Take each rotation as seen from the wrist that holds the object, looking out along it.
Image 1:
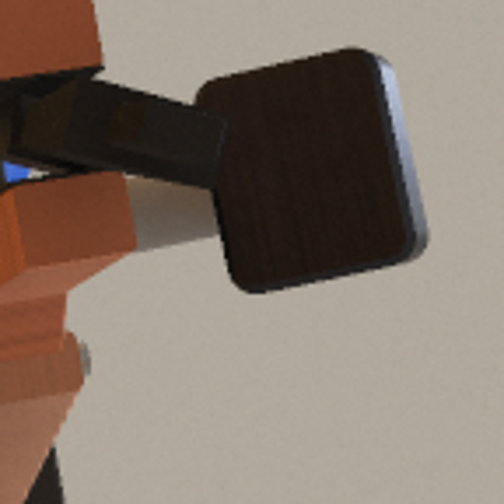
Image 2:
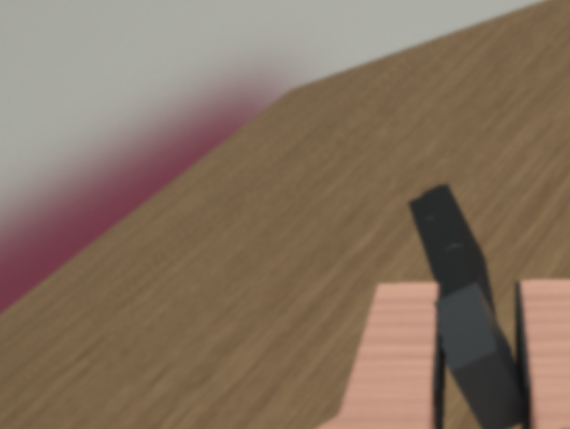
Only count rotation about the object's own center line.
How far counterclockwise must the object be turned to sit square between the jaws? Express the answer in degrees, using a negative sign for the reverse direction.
-23.5
